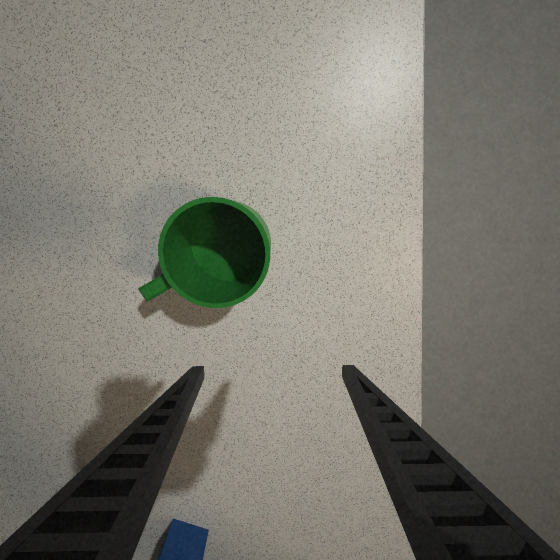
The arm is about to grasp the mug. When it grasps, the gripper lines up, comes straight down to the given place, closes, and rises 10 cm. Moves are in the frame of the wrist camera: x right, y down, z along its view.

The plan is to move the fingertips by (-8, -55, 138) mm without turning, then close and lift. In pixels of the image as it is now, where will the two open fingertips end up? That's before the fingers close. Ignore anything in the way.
(233, 256) and (300, 256)

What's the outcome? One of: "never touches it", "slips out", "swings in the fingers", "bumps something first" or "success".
success
